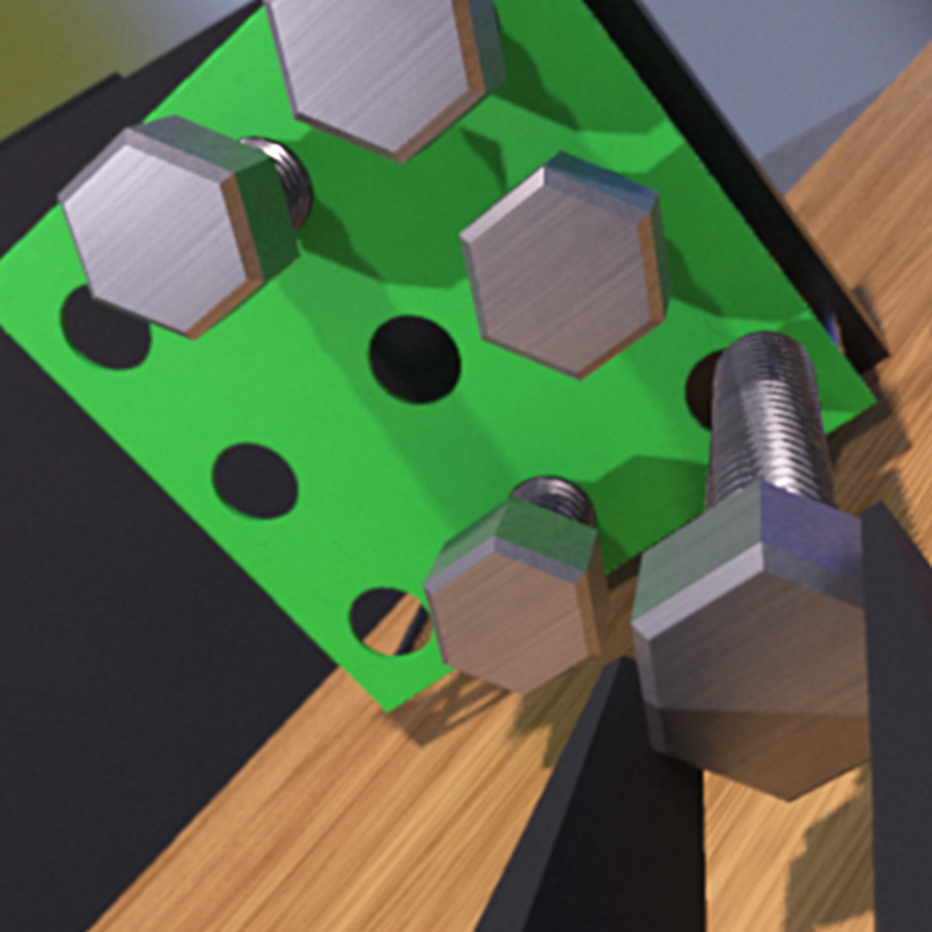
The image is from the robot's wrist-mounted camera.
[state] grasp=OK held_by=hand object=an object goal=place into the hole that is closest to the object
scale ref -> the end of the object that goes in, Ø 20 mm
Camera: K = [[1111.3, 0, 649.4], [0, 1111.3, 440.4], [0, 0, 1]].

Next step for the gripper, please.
Shift the object 0.0063 m left and 0.0077 m to the far side. Then slide it straight in.
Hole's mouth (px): (733, 394)
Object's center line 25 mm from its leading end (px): (766, 425)
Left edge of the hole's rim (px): (684, 392)
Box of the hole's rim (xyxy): [684, 347, 782, 438]
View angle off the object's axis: 20°
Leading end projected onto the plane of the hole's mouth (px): (765, 359)
